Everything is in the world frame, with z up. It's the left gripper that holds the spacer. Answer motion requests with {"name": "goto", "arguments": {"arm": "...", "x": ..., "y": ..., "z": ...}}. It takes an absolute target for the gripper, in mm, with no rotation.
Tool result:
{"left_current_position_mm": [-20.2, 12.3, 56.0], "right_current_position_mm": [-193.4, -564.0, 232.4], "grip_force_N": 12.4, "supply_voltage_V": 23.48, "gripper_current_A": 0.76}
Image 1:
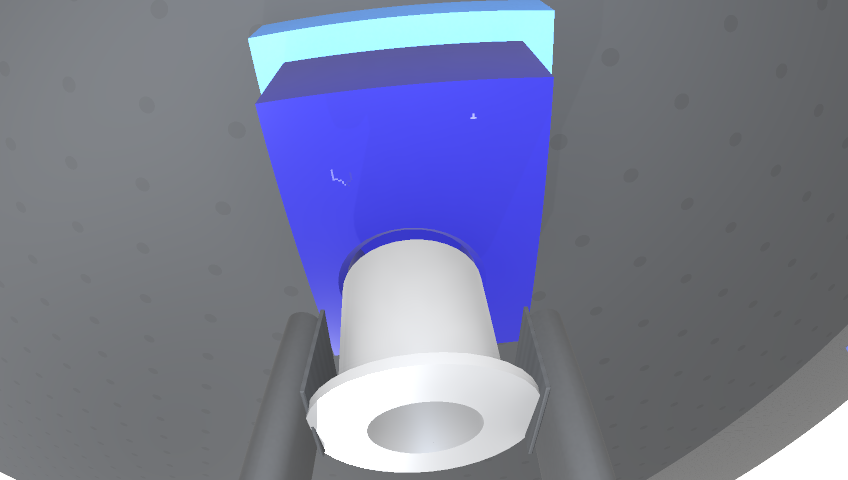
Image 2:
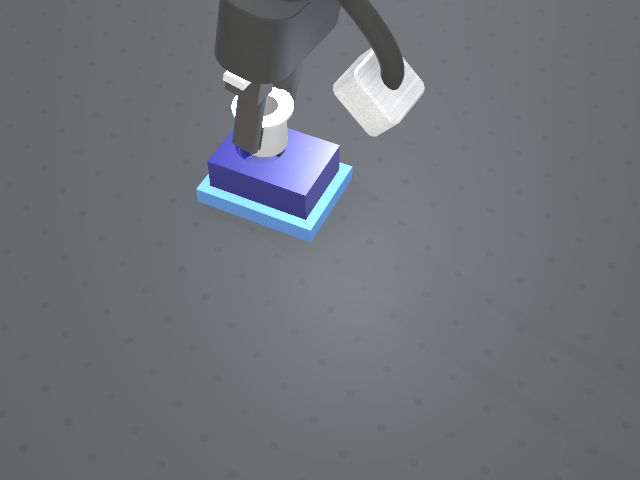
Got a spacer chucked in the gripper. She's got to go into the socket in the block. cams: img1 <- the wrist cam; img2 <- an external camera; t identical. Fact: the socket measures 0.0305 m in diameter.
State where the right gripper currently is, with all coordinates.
[-193.4, -564.0, 232.4]
